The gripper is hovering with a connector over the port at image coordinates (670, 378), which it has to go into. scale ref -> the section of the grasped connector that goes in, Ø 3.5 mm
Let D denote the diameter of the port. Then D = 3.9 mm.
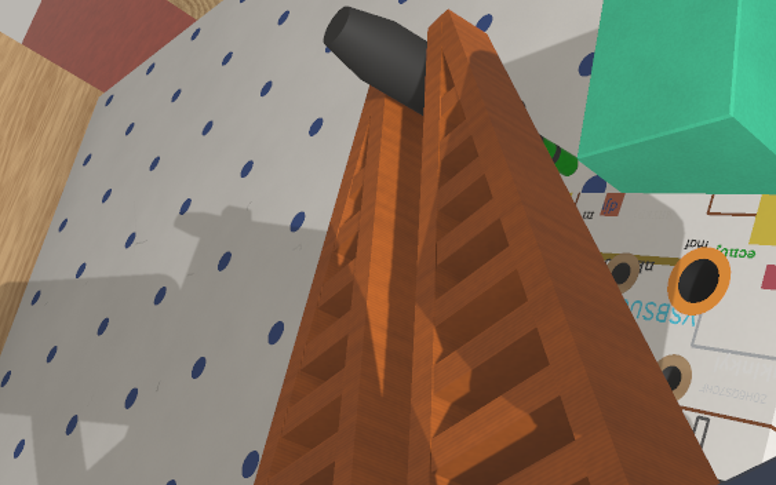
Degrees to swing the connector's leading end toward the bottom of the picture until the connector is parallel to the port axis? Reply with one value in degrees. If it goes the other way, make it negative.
4

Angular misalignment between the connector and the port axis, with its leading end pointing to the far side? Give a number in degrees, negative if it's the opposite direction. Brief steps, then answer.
Leading end at (572, 167)
30 mm back along its center line: (420, 75)
If it were straight, that would be at (436, 66)
The difference has a component of 9.4 px to the far side
At about 3.54 px/mm, that's 9.4 / 3.54 = 2.7 mm
Its rear end leans asin(2.7 / 30) = 5° that way, so its leading end points to the near side
Answer: -5

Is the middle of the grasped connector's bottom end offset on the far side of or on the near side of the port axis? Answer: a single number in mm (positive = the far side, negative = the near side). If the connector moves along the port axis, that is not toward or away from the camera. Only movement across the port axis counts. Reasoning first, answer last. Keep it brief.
Leading end at (572, 167), port at (670, 378)
Gap along the axis ≈ 17.7 mm
Pushed straight in, it lands at (641, 219)
Its miss has a component of 112.6 px to the far side
Scale that way ≈ 4.97 px/mm
Offset = 112.6 / 4.97 = 22.7 mm
Answer: 22.7

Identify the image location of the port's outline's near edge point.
(678, 385)

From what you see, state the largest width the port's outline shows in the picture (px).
27 px

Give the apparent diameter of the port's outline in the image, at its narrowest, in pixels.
22 px

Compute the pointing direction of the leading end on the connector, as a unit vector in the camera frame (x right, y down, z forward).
[0.78, 0.47, 0.42]
